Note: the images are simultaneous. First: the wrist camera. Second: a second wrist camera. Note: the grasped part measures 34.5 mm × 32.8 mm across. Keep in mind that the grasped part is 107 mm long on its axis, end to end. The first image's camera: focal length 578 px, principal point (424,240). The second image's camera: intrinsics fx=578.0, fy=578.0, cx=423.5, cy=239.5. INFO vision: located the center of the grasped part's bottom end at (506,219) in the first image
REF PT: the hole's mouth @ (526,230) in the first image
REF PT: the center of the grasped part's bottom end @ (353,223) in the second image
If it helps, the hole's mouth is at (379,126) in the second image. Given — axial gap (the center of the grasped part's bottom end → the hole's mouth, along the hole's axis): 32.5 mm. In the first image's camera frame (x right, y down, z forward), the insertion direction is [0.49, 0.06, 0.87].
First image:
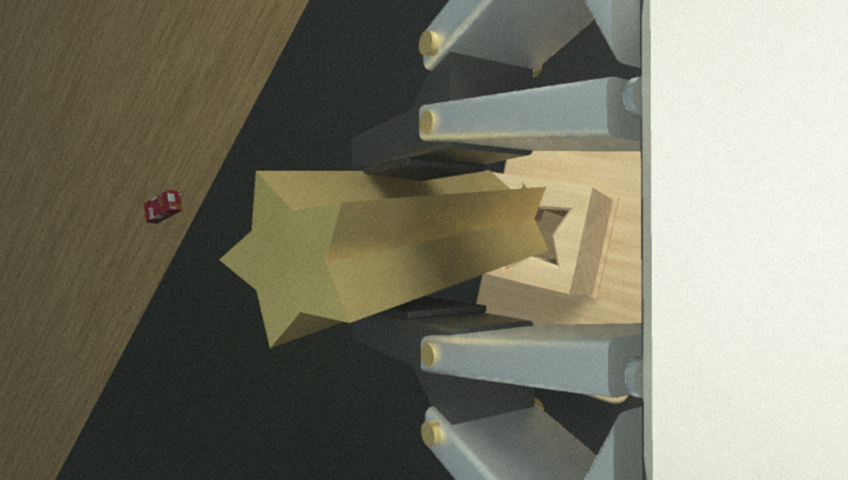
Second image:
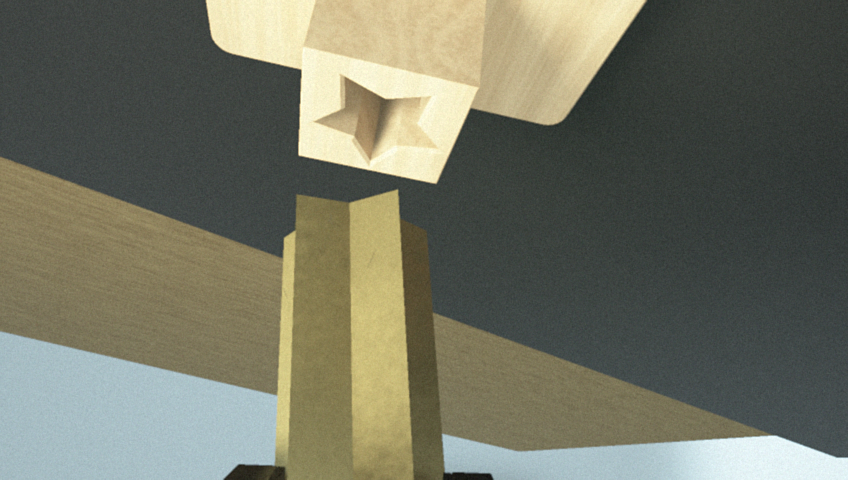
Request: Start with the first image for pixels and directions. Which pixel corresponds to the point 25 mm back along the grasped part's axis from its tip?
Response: (475,225)

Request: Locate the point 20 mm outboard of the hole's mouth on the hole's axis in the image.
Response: (508,226)

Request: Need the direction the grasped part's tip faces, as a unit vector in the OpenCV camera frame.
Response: [0.51, -0.10, 0.85]

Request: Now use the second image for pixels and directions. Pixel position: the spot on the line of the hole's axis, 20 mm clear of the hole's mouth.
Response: (368,189)

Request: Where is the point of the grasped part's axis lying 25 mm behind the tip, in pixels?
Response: (355,326)

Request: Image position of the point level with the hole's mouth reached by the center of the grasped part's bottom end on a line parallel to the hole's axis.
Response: (373,114)

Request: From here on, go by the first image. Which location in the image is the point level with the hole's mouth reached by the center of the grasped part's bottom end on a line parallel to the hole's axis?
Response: (536,227)

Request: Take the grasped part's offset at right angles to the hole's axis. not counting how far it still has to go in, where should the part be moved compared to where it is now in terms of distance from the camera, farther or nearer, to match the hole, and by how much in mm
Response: farther, 3.9 mm

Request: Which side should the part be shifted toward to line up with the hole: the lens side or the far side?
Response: the far side

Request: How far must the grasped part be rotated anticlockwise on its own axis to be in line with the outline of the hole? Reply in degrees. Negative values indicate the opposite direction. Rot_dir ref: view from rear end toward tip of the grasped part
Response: -11

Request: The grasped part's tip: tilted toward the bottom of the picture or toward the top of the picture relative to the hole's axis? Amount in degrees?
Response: 10 degrees up

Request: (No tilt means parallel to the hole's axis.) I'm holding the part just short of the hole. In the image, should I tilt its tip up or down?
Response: Down
